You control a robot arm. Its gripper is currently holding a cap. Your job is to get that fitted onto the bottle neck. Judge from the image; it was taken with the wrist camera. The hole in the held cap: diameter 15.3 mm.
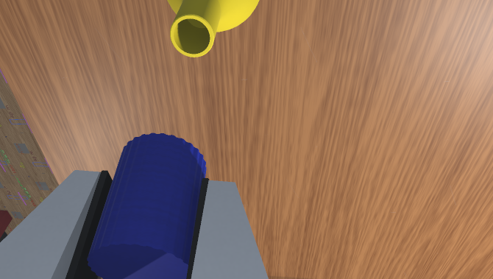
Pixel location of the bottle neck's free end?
(191,36)
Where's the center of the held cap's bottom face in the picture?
(164,163)
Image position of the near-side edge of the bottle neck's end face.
(198,16)
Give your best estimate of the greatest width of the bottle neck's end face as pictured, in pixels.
46 px
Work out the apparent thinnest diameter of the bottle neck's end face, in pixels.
41 px
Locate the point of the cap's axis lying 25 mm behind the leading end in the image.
(143,255)
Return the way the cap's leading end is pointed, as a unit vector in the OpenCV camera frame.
[0.07, -0.77, 0.64]
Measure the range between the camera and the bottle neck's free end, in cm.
12.3 cm
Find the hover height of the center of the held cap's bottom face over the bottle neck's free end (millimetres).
43.0 mm
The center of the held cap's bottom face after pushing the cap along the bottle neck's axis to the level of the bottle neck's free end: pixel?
(192,73)
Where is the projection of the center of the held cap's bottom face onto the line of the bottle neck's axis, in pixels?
(160,123)
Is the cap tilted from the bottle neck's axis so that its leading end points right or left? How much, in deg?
Left, 3.8°
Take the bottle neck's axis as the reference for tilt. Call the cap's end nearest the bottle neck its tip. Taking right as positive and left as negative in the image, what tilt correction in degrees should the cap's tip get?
3.8°
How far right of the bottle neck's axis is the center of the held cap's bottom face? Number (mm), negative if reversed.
3.8
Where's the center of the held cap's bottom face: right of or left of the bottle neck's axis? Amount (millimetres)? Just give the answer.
Right, 3.8 mm
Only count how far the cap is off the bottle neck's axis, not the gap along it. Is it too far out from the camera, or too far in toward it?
Too far out from the camera, 11.9 mm.
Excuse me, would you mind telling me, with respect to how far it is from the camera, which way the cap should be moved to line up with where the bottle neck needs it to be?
Nearer the camera
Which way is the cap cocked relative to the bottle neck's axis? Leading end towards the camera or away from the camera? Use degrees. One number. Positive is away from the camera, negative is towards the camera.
-4.2
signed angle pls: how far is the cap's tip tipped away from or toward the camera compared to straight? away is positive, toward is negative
-4.2°
